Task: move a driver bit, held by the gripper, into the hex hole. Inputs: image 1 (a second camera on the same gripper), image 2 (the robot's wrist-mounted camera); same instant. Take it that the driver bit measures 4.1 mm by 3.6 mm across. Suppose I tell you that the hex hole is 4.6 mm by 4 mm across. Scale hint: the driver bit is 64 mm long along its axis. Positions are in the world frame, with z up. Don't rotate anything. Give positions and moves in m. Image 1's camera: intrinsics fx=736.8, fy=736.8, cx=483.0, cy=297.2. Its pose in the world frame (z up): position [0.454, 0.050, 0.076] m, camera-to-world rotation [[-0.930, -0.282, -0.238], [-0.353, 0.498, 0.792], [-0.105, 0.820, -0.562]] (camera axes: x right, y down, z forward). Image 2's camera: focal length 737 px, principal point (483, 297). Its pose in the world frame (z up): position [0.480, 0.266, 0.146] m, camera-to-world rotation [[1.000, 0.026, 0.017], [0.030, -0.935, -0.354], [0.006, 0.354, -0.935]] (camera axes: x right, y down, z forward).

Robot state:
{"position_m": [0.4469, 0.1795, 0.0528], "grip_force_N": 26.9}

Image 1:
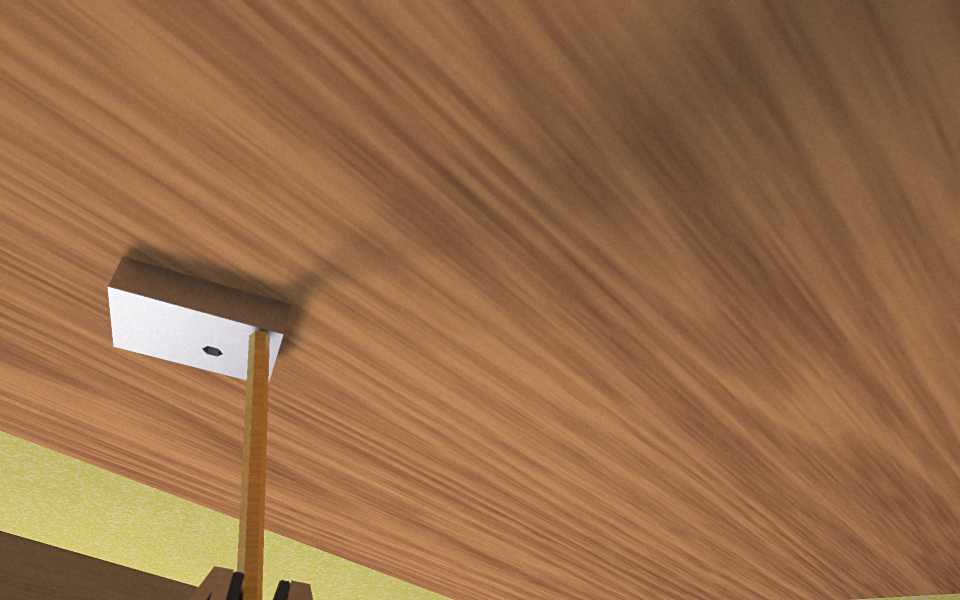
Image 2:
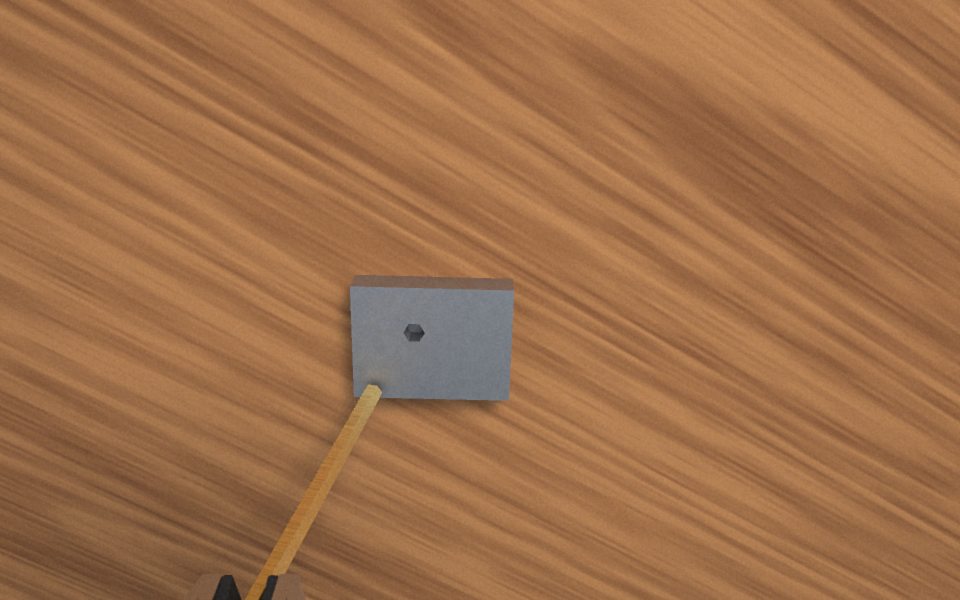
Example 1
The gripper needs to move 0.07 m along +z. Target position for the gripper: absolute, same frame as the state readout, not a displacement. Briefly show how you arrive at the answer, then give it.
Now at [0.4469, 0.1795, 0.0528]
Move by [0.0000, 0.0000, 0.0700]
x: 0.4469 + 0.0000 = 0.4469
y: 0.1795 + 0.0000 = 0.1795
z: 0.0528 + 0.0700 = 0.1228
Final answer: [0.4469, 0.1795, 0.1228]
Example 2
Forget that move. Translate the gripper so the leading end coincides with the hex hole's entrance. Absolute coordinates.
[0.4557, 0.1932, 0.0522]
